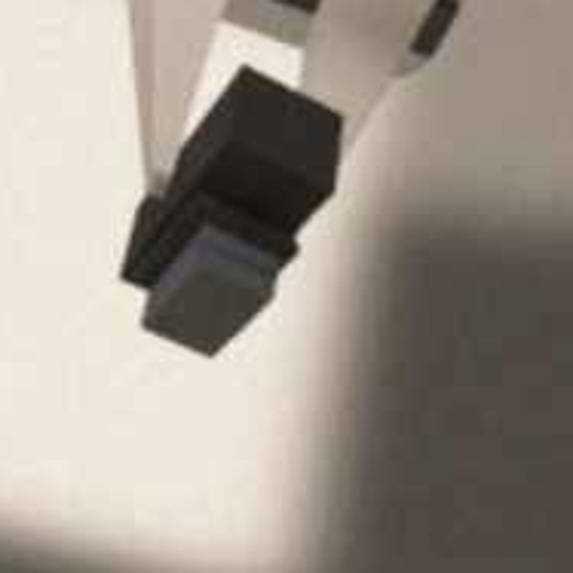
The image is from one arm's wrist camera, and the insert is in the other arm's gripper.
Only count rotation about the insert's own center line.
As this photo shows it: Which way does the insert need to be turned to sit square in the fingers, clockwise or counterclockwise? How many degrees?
counterclockwise, 11.5°
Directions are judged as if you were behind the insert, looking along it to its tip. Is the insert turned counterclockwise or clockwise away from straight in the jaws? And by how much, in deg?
counterclockwise, 11.5°
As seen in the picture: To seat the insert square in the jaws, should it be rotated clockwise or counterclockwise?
counterclockwise
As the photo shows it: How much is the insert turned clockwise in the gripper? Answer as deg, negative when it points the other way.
11.5
